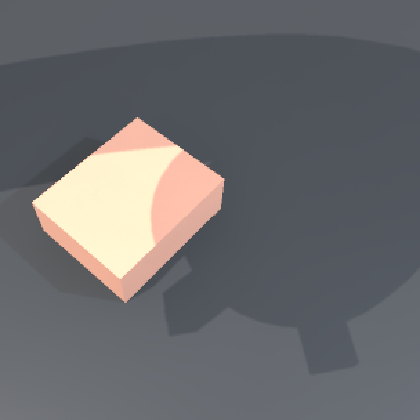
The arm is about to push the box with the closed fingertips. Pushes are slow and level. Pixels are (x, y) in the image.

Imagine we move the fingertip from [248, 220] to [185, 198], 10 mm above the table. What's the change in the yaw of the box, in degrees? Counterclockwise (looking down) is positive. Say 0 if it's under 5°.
22
